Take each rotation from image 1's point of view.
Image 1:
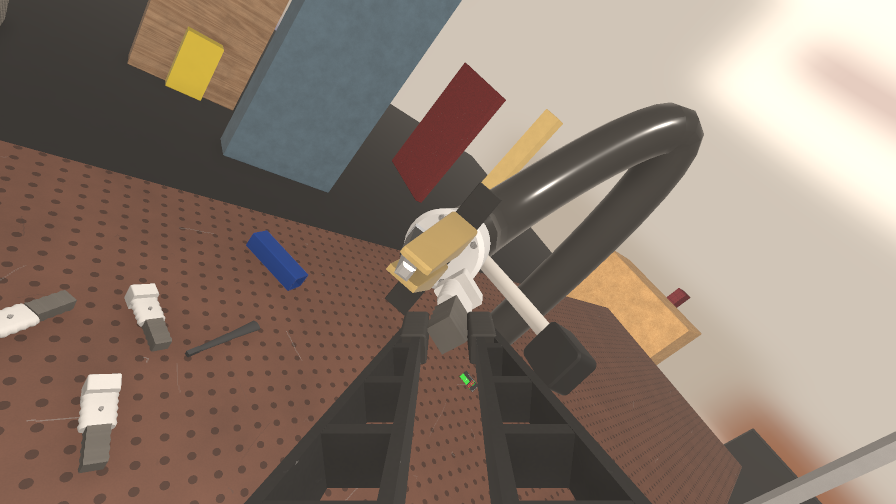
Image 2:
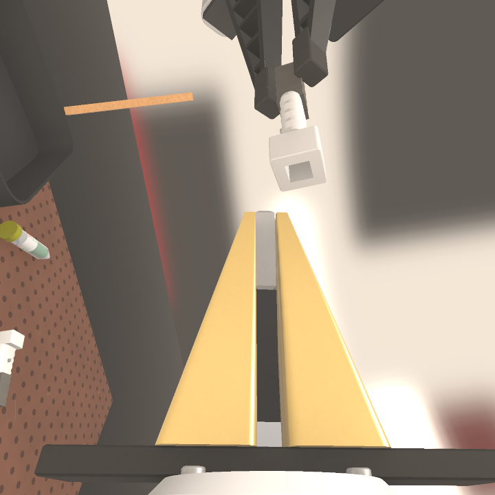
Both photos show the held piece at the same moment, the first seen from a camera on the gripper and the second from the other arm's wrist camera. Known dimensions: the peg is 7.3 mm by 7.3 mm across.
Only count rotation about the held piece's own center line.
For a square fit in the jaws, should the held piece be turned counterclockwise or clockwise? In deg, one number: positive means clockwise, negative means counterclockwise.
32
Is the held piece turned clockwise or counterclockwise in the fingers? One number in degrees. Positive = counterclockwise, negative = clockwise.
32
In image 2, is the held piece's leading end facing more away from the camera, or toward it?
Toward
